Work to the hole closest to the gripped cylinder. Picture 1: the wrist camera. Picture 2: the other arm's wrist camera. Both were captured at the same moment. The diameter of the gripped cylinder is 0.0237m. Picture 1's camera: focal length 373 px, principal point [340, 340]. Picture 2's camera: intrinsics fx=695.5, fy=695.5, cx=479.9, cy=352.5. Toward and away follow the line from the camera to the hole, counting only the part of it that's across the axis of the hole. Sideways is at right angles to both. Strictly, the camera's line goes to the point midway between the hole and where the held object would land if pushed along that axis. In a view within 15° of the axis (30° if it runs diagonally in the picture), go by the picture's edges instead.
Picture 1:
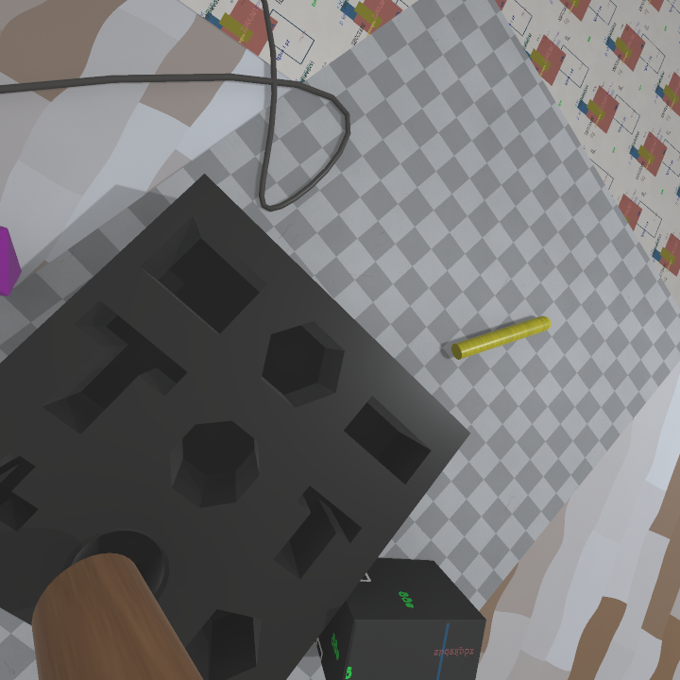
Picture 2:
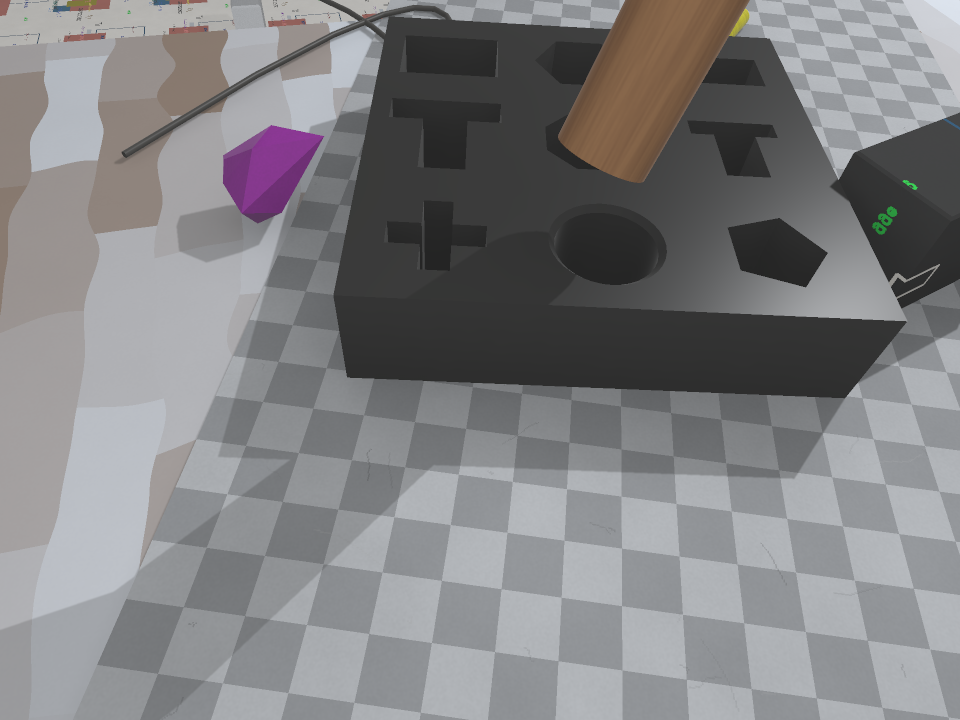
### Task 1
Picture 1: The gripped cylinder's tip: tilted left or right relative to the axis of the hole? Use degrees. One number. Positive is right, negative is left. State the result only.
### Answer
-24.7

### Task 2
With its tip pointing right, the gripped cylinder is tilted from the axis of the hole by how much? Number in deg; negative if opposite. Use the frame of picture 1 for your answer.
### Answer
-24.7

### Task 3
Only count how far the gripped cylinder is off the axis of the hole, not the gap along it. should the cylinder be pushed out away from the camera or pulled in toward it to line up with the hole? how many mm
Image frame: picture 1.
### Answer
pushed out away from the camera, 7 mm

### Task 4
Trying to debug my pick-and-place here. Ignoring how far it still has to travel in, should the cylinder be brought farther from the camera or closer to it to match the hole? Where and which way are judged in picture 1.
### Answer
Farther

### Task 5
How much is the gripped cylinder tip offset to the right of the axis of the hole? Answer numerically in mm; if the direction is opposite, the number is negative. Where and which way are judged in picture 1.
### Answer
-3

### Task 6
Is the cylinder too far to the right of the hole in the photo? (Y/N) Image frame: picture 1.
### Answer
N
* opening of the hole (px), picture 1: [116, 576]
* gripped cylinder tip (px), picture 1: [90, 600]
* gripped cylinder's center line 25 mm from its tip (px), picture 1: [113, 665]
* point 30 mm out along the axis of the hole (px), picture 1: [79, 654]
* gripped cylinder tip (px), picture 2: [601, 157]
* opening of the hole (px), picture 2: [607, 242]
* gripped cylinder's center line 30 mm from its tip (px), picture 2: [667, 34]
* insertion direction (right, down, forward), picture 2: [-0.05, 0.62, 0.78]
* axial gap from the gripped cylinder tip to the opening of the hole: 22 mm
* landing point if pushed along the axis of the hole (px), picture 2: [585, 227]
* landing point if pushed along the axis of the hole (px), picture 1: [115, 553]
